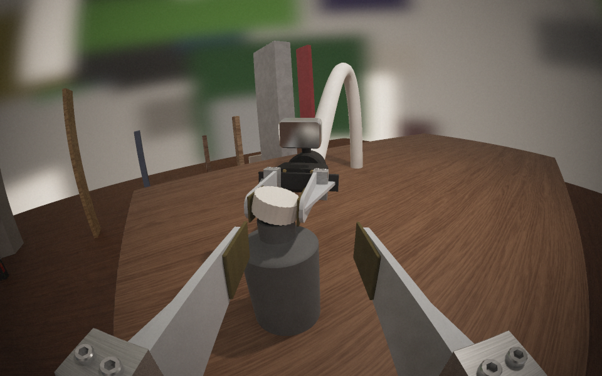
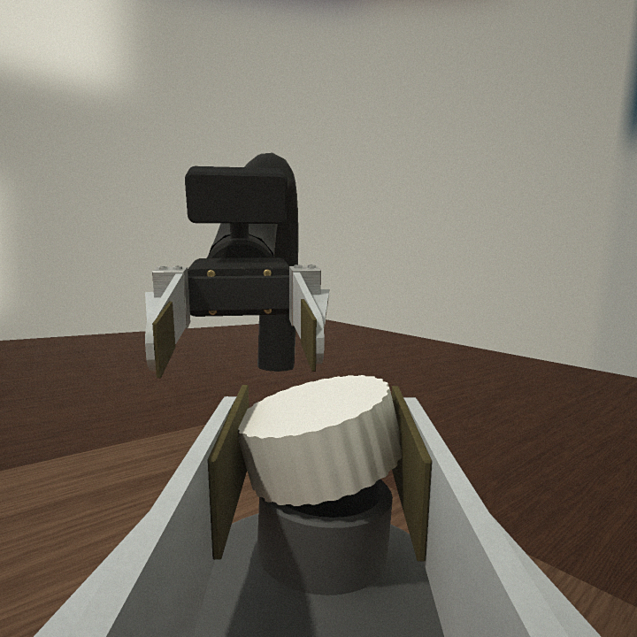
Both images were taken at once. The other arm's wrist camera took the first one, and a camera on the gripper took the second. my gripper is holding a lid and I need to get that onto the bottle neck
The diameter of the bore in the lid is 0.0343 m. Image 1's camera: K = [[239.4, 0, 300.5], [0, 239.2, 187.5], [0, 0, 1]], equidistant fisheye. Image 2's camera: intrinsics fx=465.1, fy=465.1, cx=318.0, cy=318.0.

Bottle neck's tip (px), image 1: (275, 217)
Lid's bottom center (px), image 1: (274, 212)
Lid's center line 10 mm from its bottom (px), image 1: (276, 202)
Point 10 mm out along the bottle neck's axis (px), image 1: (274, 207)
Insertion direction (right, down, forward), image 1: [0.06, 0.94, 0.33]
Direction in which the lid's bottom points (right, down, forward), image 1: [-0.24, 0.91, 0.35]
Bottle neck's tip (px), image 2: (326, 487)
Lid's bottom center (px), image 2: (326, 461)
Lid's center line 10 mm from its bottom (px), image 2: (317, 423)
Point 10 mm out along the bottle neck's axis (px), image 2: (328, 448)
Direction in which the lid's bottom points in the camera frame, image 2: [0.24, 0.96, 0.13]
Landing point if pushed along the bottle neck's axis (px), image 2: (325, 483)
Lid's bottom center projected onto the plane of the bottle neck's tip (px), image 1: (275, 219)

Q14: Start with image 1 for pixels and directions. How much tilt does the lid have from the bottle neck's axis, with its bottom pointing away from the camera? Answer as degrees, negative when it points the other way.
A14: 5

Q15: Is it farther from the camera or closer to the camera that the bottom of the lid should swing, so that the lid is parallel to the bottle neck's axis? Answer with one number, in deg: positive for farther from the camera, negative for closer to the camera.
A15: -5

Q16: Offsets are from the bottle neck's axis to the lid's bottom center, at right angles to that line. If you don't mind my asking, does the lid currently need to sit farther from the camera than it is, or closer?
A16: farther

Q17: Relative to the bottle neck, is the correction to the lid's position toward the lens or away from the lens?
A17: Away from the lens

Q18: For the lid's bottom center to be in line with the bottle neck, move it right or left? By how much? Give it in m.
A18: 0.001 m right

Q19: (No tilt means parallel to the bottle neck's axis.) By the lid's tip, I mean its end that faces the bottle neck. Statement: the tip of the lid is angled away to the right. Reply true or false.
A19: false

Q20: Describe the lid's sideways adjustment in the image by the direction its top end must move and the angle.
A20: Left, 17°

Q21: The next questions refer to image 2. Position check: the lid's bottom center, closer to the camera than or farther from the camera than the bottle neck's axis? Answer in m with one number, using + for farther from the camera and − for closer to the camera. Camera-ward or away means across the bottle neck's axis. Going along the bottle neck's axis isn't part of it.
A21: 0.002
